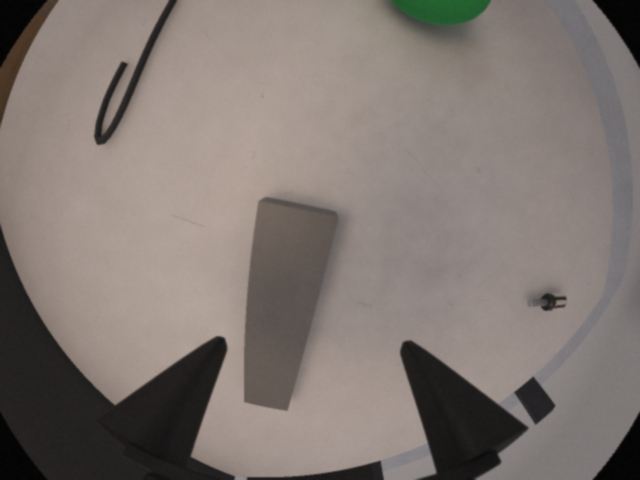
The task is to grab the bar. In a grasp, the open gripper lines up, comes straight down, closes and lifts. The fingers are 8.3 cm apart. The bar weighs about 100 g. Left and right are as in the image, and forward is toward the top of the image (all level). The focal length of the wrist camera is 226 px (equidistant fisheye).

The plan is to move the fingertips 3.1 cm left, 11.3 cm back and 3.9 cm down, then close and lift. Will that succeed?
Yes

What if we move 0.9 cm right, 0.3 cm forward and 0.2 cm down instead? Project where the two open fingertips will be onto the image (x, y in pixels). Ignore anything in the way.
(243, 337) and (418, 337)

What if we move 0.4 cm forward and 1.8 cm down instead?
(235, 315) and (392, 318)

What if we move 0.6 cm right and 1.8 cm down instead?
(248, 321) and (402, 323)

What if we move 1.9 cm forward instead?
(217, 310) and (409, 315)
